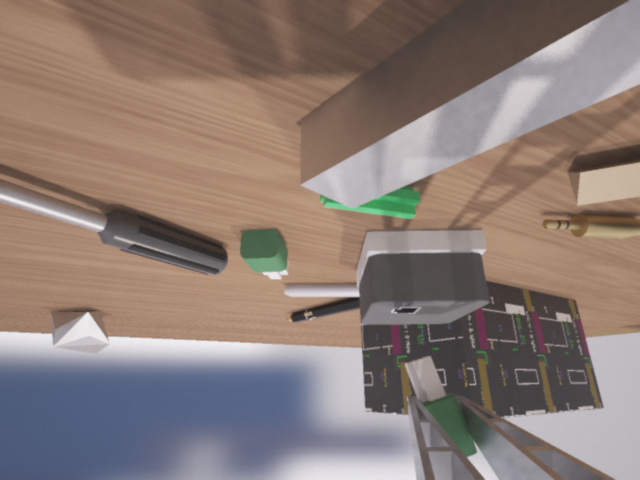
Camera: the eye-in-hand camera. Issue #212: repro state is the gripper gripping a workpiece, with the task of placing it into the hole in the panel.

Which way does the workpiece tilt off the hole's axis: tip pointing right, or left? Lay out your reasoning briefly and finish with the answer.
Tip at (418, 359)
20 mm back along its center line: (439, 412)
If it were straight, that would be at (424, 414)
The difference has a component of 15.5 px right
At about 2.76 px/mm, that's 15.5 / 2.76 = 5.6 mm
Its back end leans asin(5.6 / 20) = 16° that way, so its tip points left
Final answer: left
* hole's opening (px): (407, 310)
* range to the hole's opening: 16.8 cm
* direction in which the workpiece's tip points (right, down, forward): [-0.30, -0.89, 0.35]
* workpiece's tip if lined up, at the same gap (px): (412, 360)
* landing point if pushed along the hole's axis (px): (413, 307)
